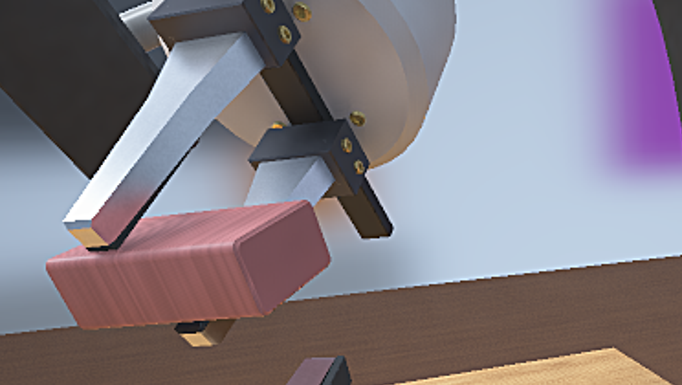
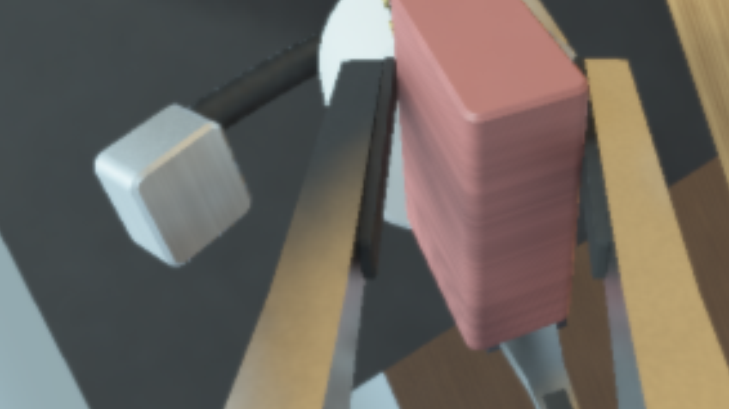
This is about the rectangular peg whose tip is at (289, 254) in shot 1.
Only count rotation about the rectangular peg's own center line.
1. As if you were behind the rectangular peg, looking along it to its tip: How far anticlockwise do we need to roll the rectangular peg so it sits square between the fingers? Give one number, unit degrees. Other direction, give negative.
-22.9
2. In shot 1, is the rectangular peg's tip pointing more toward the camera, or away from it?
Toward
